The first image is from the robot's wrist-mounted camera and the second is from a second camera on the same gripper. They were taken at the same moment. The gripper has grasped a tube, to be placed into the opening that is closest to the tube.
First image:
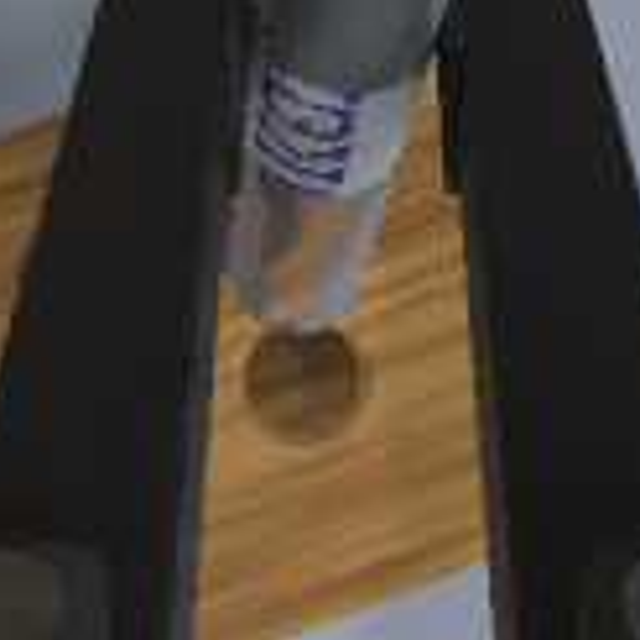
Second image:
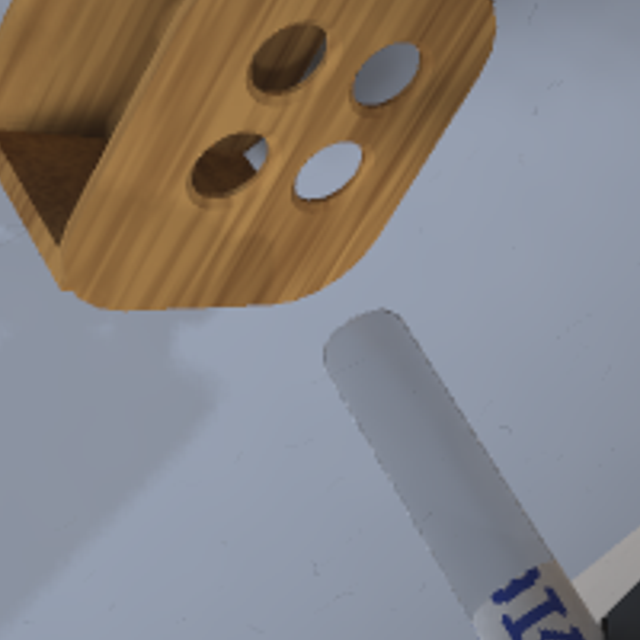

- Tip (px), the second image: (360, 337)
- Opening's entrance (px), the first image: (302, 374)
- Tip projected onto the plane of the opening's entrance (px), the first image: (301, 365)
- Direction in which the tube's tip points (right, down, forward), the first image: [-0.08, 0.40, 0.91]
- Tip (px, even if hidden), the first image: (294, 273)
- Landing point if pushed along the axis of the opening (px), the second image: (239, 171)
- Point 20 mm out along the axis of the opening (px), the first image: (297, 310)
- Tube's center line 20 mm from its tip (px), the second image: (455, 494)
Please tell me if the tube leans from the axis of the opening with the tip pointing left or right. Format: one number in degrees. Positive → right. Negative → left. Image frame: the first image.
-5
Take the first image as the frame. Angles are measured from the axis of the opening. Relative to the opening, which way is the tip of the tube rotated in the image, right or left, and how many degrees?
Left, 5 degrees
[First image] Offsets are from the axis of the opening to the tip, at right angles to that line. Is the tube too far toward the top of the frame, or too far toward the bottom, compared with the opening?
Too far toward the top
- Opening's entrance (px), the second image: (234, 170)
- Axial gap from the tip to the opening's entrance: 27 mm
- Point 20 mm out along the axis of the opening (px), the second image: (320, 287)
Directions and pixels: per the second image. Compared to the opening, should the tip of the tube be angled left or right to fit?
Left.
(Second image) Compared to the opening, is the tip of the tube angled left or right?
Right.
